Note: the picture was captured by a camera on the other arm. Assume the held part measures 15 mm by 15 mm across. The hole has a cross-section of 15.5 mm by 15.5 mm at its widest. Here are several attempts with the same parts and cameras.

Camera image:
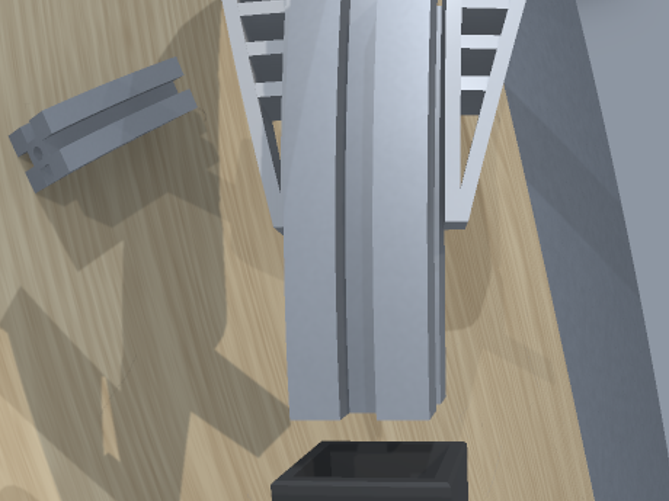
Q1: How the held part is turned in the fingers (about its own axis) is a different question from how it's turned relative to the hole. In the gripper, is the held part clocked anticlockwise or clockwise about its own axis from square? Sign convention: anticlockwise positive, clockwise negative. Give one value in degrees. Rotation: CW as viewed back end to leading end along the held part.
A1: -9

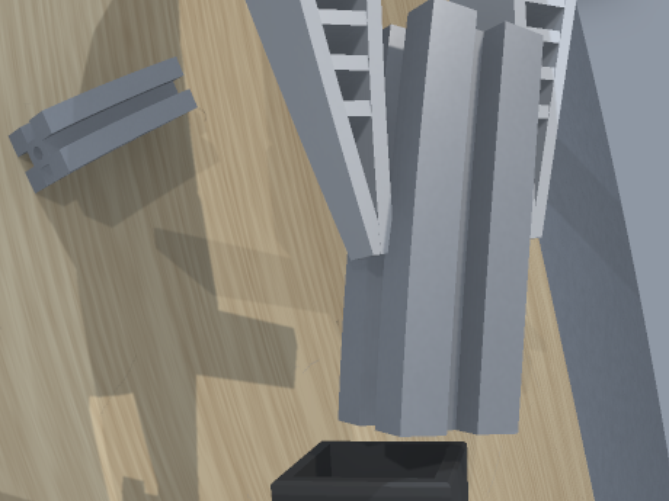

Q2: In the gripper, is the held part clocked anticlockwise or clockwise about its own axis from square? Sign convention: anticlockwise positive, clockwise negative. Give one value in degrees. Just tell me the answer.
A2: 1

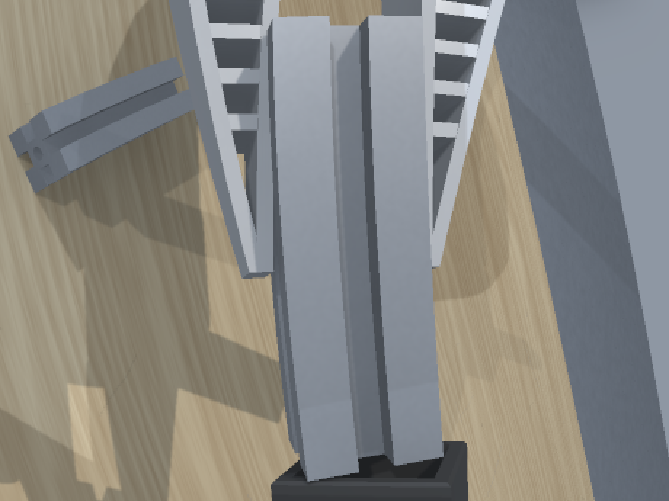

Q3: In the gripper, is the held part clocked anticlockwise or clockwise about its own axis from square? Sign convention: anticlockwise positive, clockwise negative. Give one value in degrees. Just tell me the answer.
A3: -5

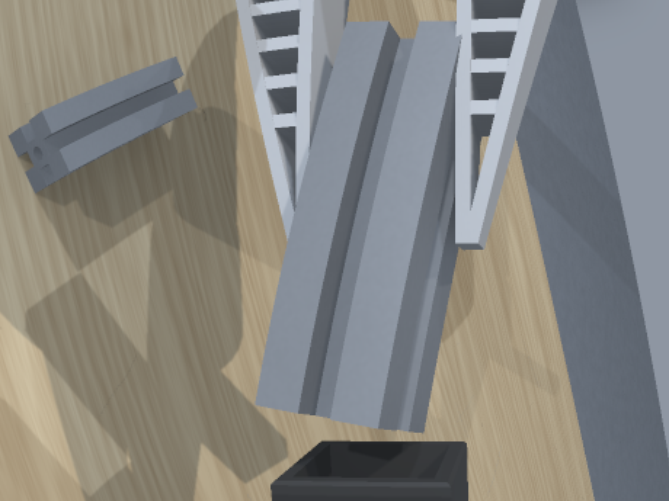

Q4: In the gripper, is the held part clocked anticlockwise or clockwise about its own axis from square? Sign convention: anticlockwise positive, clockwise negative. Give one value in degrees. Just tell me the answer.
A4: -7

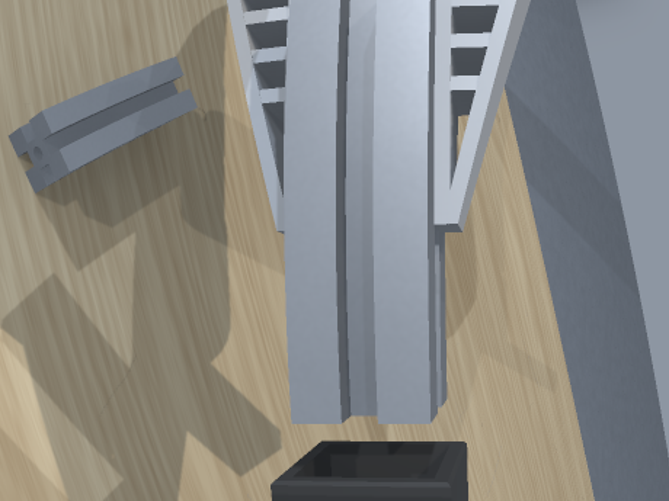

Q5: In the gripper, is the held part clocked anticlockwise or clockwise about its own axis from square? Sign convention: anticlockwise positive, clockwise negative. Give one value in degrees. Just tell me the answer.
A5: 0

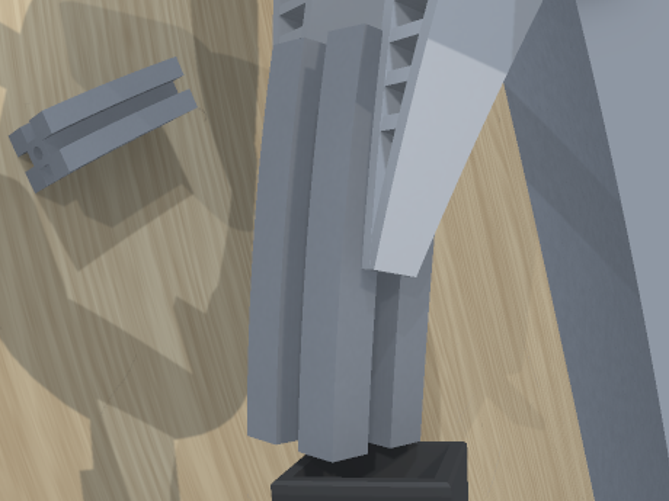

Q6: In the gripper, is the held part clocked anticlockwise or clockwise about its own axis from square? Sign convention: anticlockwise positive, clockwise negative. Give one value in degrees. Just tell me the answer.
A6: 12

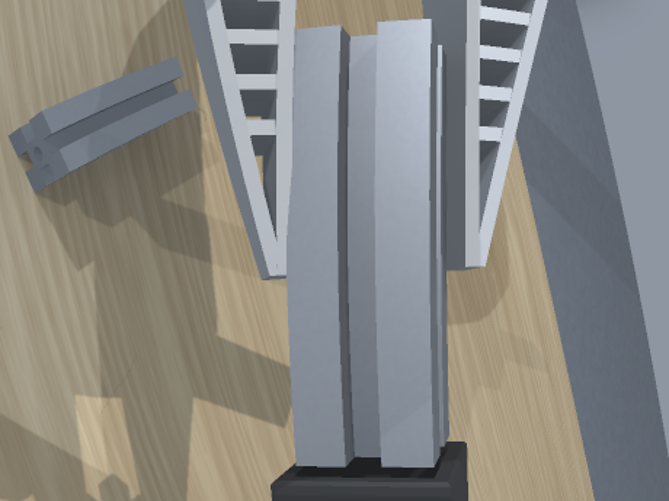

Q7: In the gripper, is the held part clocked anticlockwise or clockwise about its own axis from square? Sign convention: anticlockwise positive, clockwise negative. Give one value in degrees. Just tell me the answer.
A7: -30

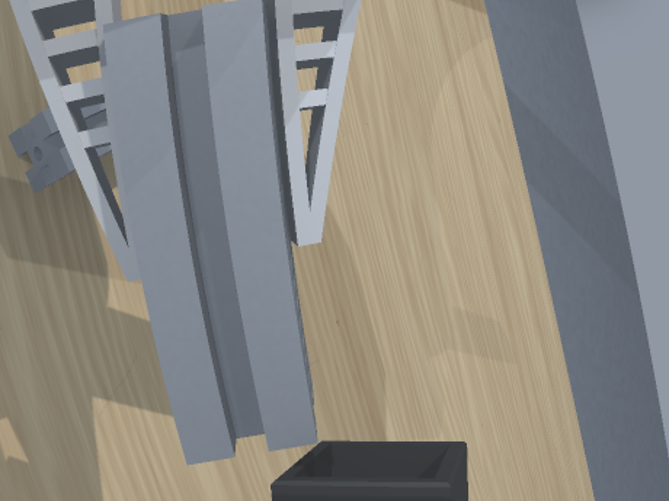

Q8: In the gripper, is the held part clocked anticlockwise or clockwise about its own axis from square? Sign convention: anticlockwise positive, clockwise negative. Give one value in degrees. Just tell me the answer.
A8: -9
